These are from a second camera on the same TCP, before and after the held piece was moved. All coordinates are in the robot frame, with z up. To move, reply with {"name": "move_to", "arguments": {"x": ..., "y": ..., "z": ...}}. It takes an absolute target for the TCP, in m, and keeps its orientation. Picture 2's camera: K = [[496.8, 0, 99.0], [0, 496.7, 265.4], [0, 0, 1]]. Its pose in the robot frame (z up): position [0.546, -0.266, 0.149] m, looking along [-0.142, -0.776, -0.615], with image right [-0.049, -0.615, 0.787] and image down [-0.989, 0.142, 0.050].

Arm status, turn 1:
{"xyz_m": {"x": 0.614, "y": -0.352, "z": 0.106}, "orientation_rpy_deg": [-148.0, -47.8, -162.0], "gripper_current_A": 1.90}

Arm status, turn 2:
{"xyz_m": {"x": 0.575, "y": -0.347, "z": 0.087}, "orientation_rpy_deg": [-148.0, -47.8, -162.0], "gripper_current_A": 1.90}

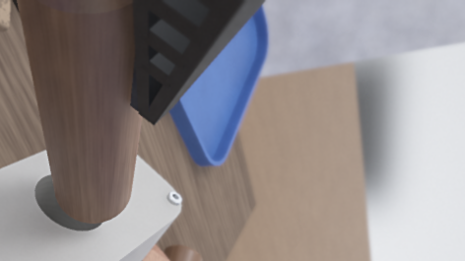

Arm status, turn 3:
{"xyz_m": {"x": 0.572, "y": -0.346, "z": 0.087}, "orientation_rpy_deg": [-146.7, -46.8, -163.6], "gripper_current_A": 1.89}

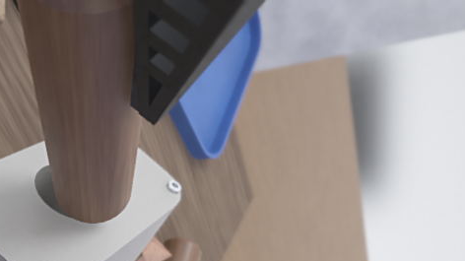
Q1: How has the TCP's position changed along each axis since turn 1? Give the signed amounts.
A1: {"x": -0.042, "y": 0.006, "z": -0.019}
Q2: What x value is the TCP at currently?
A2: 0.572 m
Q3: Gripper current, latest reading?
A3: 1.89 A
